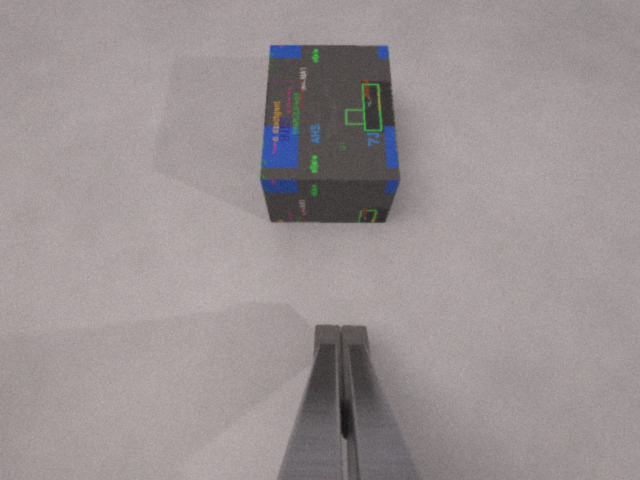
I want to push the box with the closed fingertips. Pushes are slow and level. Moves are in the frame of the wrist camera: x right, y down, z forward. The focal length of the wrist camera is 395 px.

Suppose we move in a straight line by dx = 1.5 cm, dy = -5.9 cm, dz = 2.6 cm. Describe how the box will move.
It slides, and turns counterclockwise by about 10° (seen from above).

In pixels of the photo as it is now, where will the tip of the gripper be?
(370, 190)

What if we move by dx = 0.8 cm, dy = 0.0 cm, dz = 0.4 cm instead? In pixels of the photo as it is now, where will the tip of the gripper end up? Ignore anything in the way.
(359, 340)

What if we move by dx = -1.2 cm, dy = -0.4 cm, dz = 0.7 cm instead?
(308, 329)

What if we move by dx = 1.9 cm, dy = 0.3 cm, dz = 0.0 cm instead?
(390, 351)
